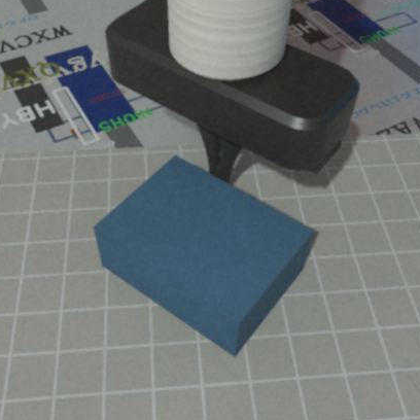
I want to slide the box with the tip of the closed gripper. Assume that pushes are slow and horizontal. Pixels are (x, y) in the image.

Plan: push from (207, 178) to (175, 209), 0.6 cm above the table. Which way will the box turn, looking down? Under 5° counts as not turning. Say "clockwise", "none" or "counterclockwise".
counterclockwise
